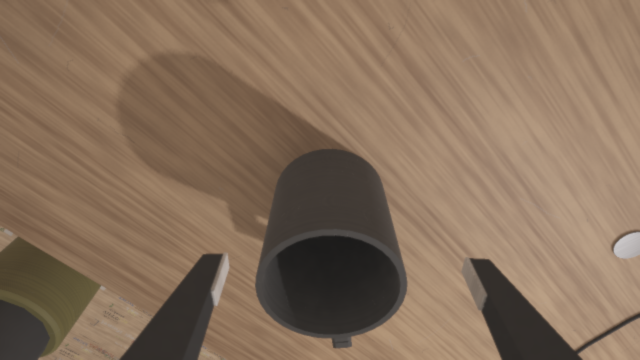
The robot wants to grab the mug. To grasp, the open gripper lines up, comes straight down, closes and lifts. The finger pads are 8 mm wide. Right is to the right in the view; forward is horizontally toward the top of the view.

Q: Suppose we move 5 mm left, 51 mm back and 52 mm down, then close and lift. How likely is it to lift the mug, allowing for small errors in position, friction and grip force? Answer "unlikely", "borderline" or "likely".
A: likely

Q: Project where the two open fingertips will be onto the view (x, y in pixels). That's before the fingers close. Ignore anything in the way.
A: [251, 264] and [407, 267]
